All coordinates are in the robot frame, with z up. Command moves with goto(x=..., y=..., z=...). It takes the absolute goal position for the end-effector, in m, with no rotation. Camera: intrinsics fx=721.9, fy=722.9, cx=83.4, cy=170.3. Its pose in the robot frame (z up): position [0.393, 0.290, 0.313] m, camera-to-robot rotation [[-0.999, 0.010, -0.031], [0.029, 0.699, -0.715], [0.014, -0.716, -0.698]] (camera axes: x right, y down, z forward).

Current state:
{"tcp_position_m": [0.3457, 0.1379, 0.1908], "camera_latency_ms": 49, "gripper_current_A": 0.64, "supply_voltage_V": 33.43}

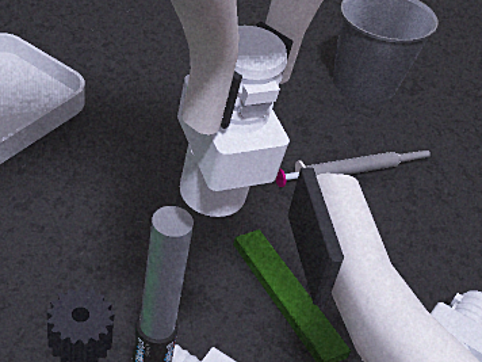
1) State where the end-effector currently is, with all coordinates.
[0.3457, 0.1379, 0.1908]
